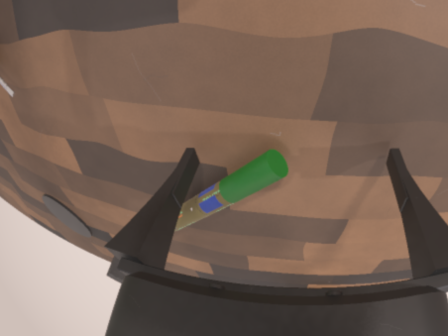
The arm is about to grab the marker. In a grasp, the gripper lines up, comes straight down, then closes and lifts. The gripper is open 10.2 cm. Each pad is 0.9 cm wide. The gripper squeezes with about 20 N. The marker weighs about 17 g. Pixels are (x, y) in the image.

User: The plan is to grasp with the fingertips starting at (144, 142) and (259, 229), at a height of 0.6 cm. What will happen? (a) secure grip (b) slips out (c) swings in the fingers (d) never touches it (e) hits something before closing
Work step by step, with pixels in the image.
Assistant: Way in: clear.
The fingers overlap it by 1.0 cm from their tips.
Width at the pads: 1.6 cm
Once gripped, the pads press on it about 5° from head-on.
Weight: about 17 g
Center of mass: (203, 204), 0.9 cm horizontally from the middle of where it's gripped
The pads can hold that.
Answer: a
